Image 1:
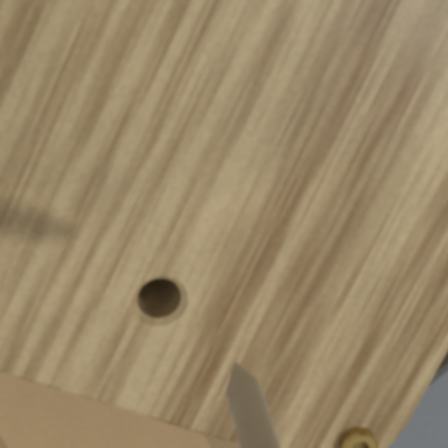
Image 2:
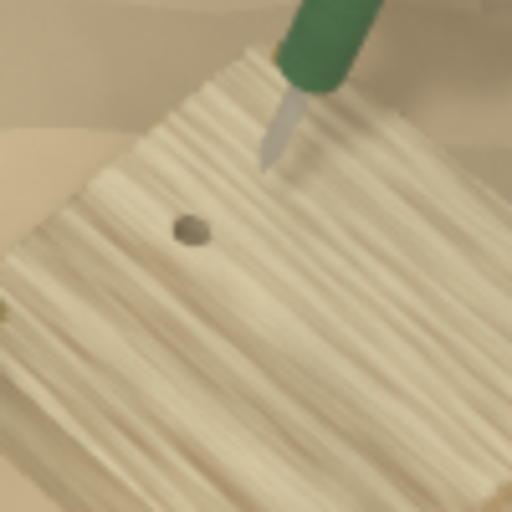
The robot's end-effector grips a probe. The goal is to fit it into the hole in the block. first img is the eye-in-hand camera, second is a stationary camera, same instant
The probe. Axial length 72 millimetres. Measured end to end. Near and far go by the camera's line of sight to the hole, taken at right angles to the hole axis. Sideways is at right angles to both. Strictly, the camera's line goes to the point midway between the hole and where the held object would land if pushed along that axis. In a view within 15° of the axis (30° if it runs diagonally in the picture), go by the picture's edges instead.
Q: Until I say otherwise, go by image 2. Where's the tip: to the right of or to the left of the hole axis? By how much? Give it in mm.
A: Right, 6.1 mm
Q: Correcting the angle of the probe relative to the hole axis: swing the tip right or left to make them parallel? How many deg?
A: Right, 2°
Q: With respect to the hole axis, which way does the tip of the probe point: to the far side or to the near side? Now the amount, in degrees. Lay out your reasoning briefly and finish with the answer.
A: Tip at (261, 171)
30 mm back along its center line: (321, 44)
If it were straight, that would be at (311, 49)
The difference has a component of 8.2 px to the far side
At about 6.16 px/mm, that's 8.2 / 6.16 = 1.3 mm
Its back end leans asin(1.3 / 30) = 2° that way, so its tip points to the near side
Answer: Near side, 2°
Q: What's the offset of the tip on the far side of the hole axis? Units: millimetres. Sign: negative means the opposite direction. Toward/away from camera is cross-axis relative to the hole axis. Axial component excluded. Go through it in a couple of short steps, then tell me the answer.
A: Image 2: tip at (261, 171), hole at (192, 228)
Image 1: tip at (236, 364), hole at (160, 301)
Let g be the gap along the axis, d the offset away from image 2's camera, and s the offset to the right in image 2
s ≈ 6.1 mm
In image 2 it looks 10.7 mm out along the axis: 0.56 g + 0.83 d - 0.01 s = 10.7
In image 1 it looks 5.7 mm across the axis (right is positive): -0.96 d + 0.27 s = 5.7
Solving: g = 25.5 mm, d = -4.2 mm
Answer: -4.2
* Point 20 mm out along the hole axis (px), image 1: (185, 390)
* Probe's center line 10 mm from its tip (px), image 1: (251, 416)
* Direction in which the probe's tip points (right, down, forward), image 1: [-0.13, -0.32, 0.94]
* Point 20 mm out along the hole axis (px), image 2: (221, 153)
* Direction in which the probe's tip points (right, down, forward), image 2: [-0.12, 0.50, 0.86]
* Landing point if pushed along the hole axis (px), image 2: (222, 266)
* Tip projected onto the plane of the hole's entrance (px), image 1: (196, 253)
